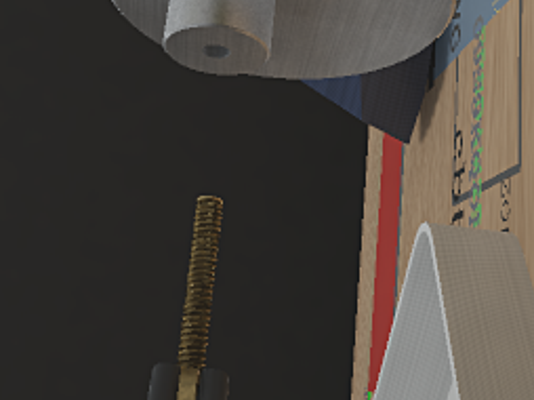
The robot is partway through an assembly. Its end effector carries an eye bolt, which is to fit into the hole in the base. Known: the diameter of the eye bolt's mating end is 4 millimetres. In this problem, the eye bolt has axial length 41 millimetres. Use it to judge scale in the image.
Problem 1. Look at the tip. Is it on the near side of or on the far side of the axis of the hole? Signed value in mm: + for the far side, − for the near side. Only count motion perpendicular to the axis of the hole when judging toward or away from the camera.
-3
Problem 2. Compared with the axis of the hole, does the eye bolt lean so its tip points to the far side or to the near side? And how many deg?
0°
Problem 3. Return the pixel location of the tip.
[210, 199]
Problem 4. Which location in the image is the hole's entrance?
[215, 51]
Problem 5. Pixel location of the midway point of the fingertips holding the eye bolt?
[188, 390]
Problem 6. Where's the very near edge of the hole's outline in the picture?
[216, 45]
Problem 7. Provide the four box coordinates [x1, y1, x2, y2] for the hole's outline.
[201, 44, 230, 58]
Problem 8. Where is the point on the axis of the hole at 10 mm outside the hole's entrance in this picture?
[208, 108]
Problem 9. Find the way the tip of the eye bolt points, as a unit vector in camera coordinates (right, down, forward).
[0.09, -0.84, 0.53]
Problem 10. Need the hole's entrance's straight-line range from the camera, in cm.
15.5 cm
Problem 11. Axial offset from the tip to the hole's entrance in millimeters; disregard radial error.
26 mm
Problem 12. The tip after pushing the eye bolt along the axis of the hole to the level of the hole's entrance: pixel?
[229, 44]
